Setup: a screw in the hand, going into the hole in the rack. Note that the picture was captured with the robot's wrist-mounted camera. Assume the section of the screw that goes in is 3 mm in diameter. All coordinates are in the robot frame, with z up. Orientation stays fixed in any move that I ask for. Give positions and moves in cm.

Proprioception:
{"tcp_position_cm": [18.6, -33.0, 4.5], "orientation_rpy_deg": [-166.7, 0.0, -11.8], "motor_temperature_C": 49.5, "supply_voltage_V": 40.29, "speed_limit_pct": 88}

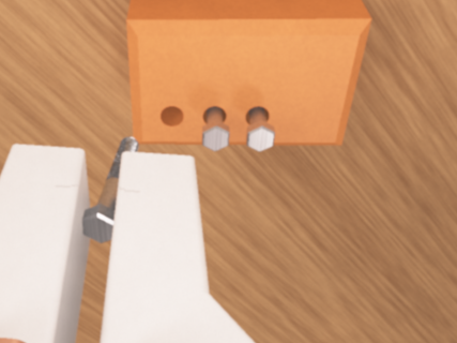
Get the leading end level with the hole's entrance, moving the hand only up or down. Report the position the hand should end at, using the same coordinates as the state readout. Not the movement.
[18.6, -33.0, 2.7]
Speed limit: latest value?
88%
